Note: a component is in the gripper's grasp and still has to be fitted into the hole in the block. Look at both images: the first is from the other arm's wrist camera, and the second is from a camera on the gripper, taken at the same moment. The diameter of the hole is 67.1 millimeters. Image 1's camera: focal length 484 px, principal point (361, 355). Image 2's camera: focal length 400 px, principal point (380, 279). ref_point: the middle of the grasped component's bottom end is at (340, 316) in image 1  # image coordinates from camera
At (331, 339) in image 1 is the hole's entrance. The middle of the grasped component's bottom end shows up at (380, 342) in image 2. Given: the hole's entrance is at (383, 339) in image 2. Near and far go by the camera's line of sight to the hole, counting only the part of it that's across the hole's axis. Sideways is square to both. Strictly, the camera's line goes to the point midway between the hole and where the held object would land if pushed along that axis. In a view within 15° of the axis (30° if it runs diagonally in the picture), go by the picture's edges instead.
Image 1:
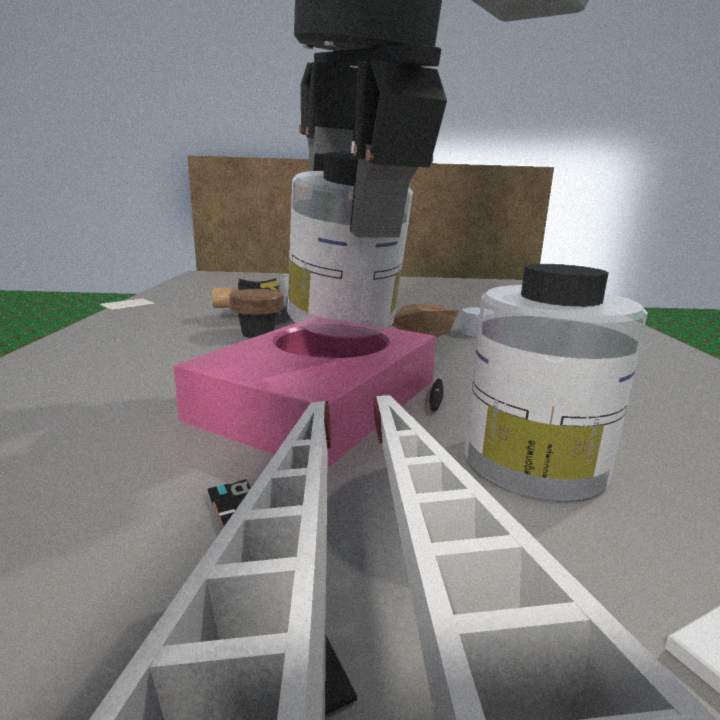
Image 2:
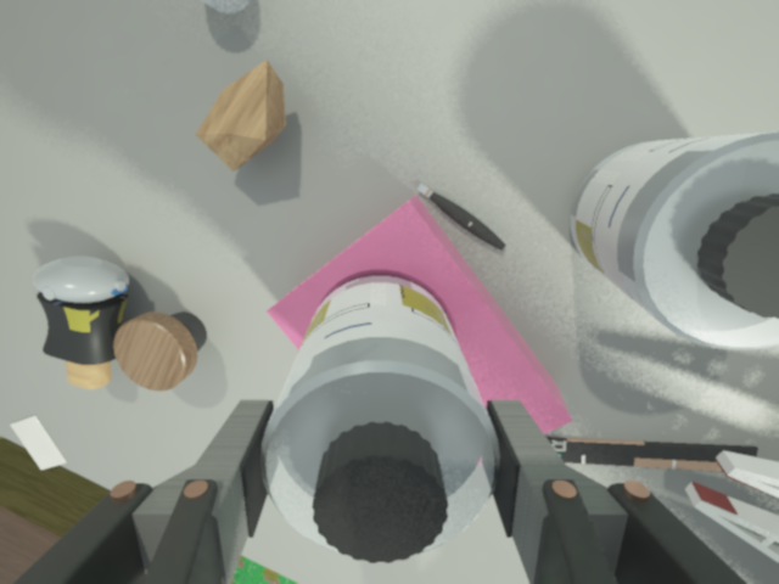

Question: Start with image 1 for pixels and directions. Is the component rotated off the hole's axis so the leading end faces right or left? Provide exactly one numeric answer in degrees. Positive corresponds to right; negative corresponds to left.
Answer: -4
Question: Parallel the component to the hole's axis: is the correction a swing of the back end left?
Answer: yes
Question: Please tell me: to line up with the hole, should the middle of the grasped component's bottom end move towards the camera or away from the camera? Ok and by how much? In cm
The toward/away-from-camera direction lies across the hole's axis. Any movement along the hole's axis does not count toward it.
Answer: towards, 0.06 cm
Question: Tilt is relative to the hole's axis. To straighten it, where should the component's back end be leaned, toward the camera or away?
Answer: It should be leaned away from the camera.
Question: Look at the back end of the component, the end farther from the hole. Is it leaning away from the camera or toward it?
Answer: Toward it
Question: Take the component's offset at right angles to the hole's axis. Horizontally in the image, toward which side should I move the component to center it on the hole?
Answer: The left.
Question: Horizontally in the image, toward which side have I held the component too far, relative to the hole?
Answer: The right.
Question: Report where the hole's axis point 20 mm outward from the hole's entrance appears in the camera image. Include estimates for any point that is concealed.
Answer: (331, 307)
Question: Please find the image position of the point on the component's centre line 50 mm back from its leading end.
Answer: (348, 233)
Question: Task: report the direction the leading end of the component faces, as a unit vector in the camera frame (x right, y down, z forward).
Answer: [-0.11, 0.88, 0.47]
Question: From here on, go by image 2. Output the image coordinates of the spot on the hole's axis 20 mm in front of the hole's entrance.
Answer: (374, 359)
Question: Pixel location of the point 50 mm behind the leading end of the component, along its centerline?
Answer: (380, 409)
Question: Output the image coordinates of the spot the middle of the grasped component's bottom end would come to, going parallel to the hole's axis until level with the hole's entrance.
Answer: (385, 329)
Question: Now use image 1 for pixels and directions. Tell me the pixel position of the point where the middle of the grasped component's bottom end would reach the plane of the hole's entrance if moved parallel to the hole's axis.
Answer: (340, 339)
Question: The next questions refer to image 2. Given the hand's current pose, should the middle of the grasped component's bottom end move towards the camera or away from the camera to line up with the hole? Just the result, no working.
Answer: away
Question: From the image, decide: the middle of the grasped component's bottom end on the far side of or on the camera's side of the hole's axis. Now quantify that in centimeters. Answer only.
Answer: camera's side, 0.55 cm
